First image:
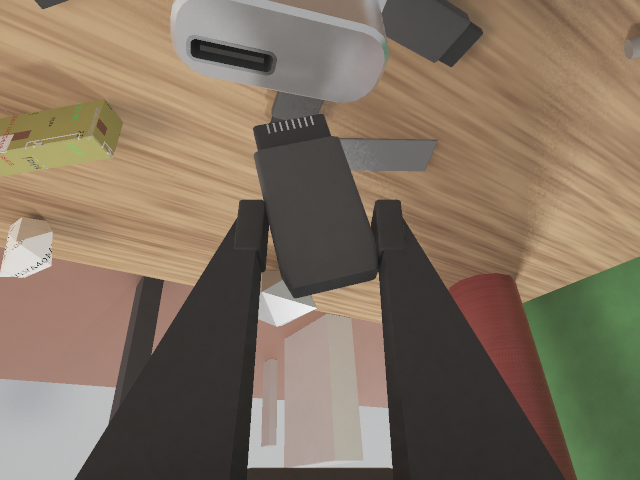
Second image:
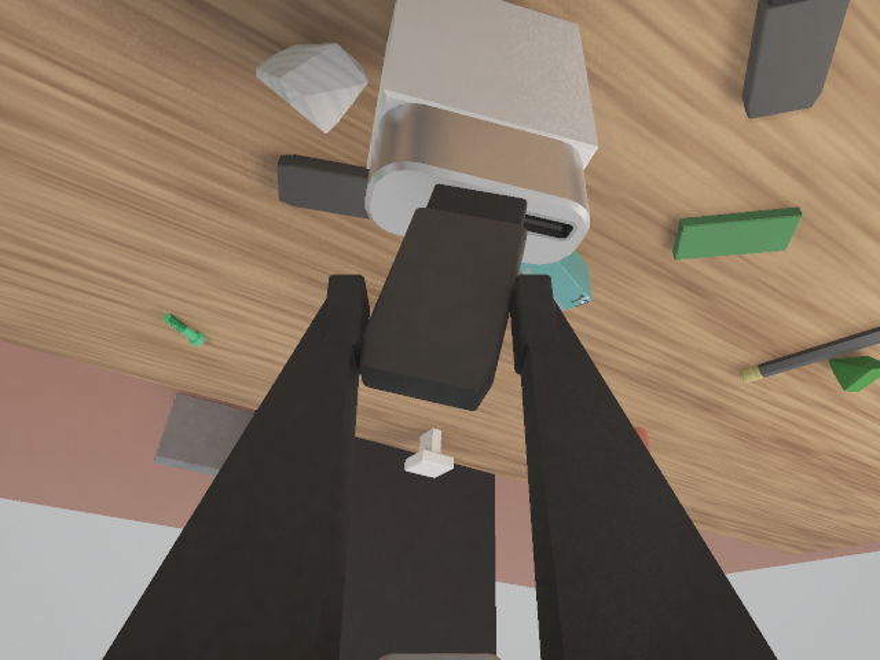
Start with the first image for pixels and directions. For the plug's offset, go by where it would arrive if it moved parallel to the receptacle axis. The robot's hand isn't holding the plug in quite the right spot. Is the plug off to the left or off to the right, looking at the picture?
It's off to the right.
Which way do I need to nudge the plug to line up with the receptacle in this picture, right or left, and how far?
Left, 16.8 mm
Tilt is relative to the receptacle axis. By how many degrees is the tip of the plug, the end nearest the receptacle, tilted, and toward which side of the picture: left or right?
12.4° to the left
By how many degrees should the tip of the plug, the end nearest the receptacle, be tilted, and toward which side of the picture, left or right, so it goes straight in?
12.4° to the right
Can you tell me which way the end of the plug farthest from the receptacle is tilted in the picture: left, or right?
Right
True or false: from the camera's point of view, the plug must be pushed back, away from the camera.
False
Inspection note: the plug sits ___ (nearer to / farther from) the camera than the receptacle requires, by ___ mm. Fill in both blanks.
Farther from, 14.4 mm
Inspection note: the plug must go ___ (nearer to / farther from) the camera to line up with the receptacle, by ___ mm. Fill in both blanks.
Nearer to, 14.4 mm
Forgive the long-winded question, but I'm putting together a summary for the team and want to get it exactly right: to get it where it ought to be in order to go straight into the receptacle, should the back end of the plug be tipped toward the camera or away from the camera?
Toward
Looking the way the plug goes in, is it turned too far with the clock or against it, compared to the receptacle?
Against it
